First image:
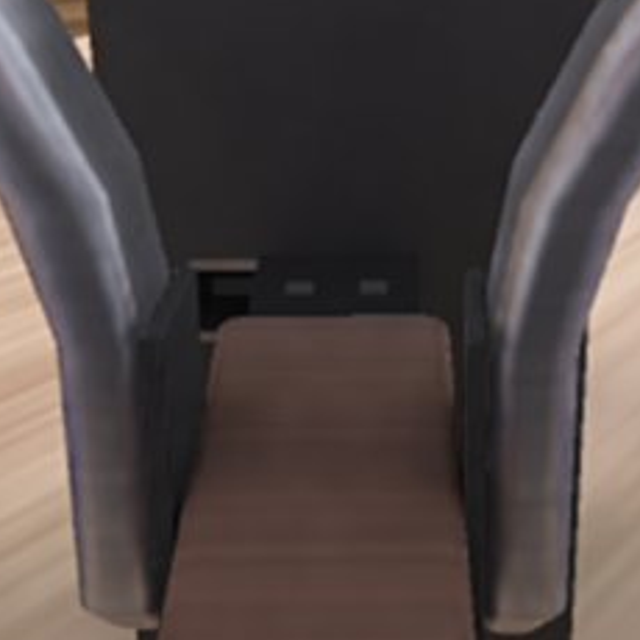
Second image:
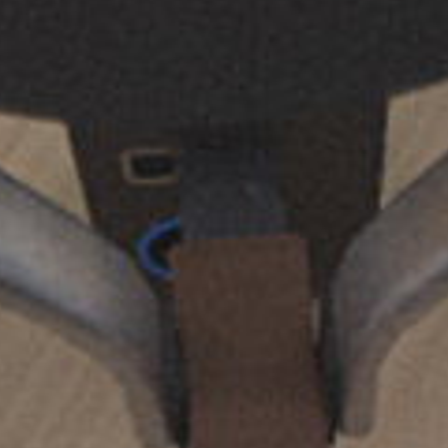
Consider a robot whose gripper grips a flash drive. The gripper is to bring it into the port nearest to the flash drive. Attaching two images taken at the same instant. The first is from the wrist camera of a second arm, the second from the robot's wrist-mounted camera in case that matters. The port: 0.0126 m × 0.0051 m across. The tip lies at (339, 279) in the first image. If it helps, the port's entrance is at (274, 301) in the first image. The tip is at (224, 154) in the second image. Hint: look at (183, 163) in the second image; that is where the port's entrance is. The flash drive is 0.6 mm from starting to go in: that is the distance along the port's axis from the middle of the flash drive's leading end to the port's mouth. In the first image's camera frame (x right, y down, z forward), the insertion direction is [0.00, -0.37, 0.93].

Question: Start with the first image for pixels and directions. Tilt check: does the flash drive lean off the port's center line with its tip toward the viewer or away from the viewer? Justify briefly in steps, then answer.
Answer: Tip at (339, 279)
30 mm back along its center line: (326, 517)
If it were straight, that would be at (303, 457)
The difference has a component of 55.1 px away from the viewer
At about 15.57 px/mm, that's 55.1 / 15.57 = 3.5 mm
Its rear end leans asin(3.5 / 30) = 7° that way, so its tip points toward the viewer
Final answer: toward

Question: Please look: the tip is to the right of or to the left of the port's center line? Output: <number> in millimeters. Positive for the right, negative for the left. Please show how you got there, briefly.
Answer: Tip at (339, 279), port at (274, 301)
Gap along the axis ≈ 0.6 mm
Pushed straight in, it lands at (339, 276)
Its miss has a component of 56.3 px to the right
Scale that way ≈ 13.15 px/mm
Offset = 56.3 / 13.15 = 4.3 mm
Final answer: 4.3

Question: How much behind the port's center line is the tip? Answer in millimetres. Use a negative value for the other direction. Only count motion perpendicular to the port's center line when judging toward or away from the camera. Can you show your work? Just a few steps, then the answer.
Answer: The first image: tip at (339, 279), port at (274, 301)
The second image: tip at (224, 154), port at (183, 163)
Let g be the gap along the axis, d the offset away from the first image's camera, and s the offset to the right in the first image
s ≈ 4.3 mm
In the first image it looks -3.1 mm out along the axis: 0.37 g + 0.93 d - 0.05 s = -3.1
In the second image it looks -0.8 mm out along the axis: 0.82 g + 0.56 d + 0.12 s = -0.8
Solving: g = 0.7 mm, d = -3.4 mm
Final answer: -3.4

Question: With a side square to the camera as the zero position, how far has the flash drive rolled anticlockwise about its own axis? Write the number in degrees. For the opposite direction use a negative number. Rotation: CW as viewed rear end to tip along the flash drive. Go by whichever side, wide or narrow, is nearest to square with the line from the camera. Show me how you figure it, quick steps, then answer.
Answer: Across its tip, its midline runs from (259, 279) to (418, 278)
Square to the camera, that would run from (259, 274) to (418, 283)
So it's rolled about 4° anticlockwise
Final answer: 4
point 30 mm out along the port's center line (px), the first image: (218, 484)
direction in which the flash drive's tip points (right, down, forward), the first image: [-0.04, -0.49, 0.87]
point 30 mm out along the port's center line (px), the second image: (197, 392)
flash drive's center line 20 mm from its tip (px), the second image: (243, 315)
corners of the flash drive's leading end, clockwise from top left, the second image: (172, 150), (275, 140), (275, 158), (175, 169)
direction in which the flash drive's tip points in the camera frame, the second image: [-0.12, -0.97, 0.19]
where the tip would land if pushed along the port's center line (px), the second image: (224, 150)

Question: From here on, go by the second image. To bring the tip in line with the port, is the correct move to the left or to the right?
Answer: left
